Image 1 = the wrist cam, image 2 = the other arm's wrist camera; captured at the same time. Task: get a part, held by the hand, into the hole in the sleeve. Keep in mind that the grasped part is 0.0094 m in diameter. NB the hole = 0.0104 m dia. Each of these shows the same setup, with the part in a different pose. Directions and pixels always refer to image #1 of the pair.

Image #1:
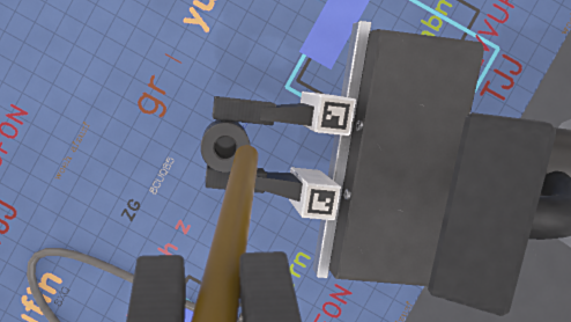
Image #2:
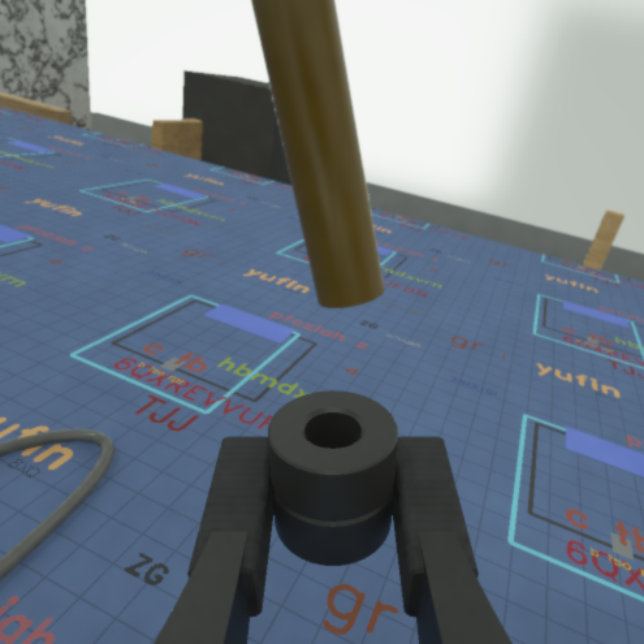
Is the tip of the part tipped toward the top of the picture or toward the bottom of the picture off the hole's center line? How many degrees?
up, 11 degrees

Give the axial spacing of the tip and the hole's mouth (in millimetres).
29.5 mm

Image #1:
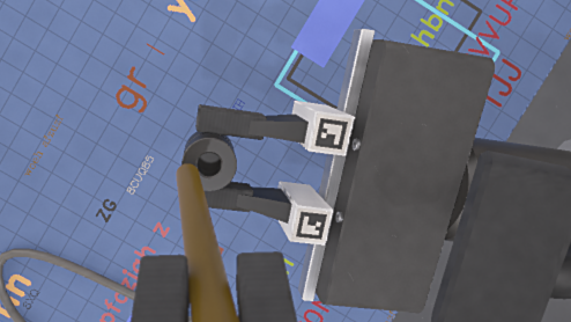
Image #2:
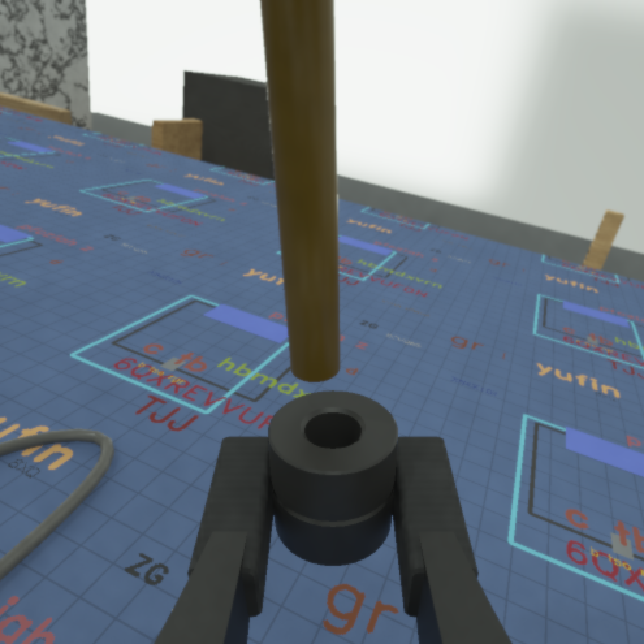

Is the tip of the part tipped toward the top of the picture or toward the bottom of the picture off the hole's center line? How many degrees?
up, 2 degrees

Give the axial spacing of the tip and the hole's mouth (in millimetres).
7.4 mm

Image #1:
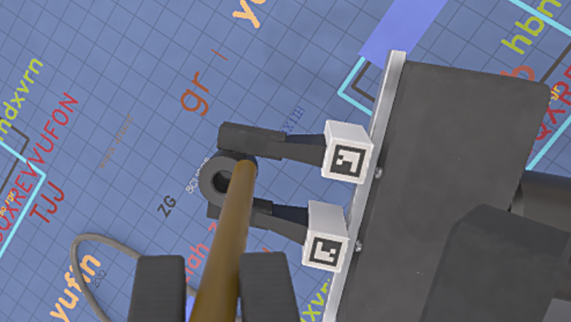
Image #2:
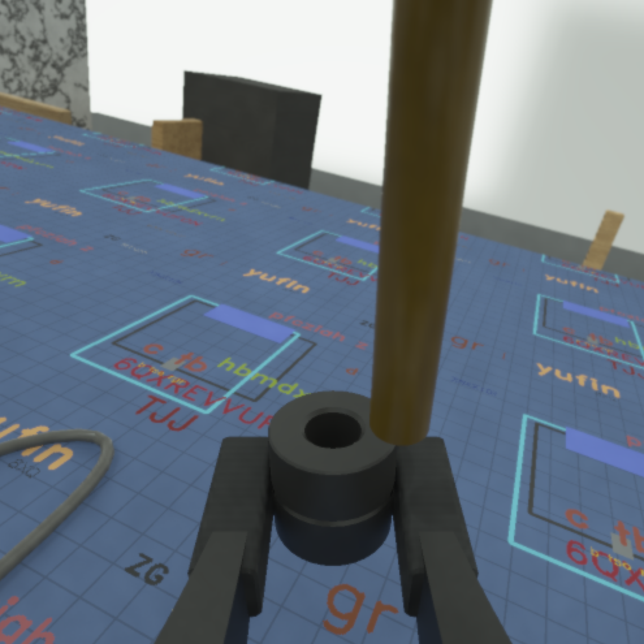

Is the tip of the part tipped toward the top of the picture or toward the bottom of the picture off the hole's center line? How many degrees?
up, 1 degree

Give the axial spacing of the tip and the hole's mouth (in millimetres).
8.4 mm

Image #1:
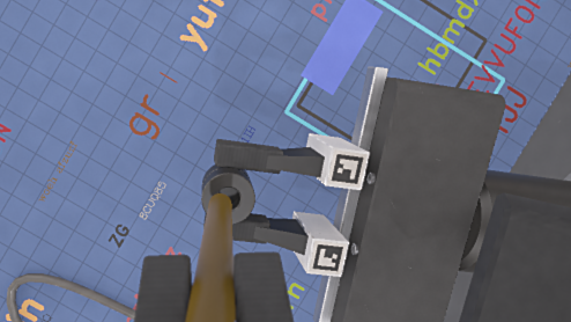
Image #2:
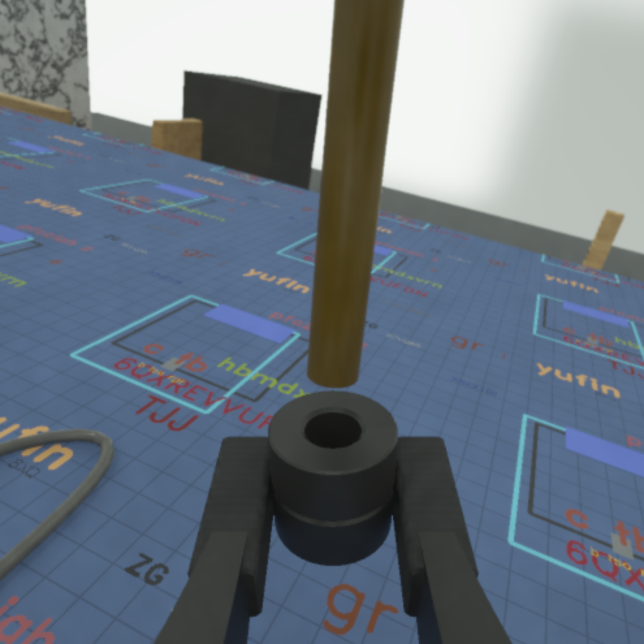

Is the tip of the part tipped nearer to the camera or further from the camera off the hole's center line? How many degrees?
further, 6 degrees

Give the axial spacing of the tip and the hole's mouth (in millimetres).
8.6 mm

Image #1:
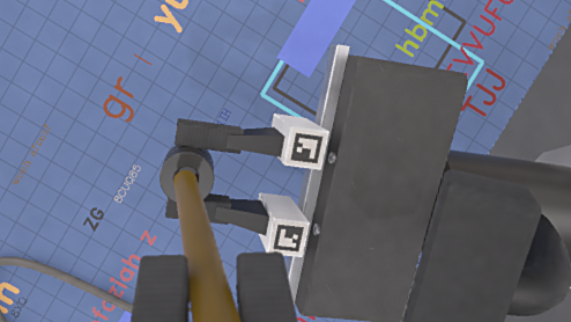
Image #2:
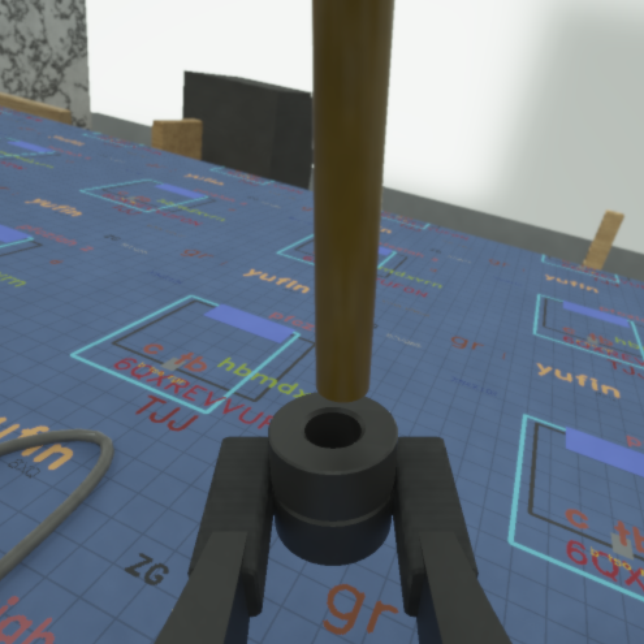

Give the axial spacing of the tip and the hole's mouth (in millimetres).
8.9 mm
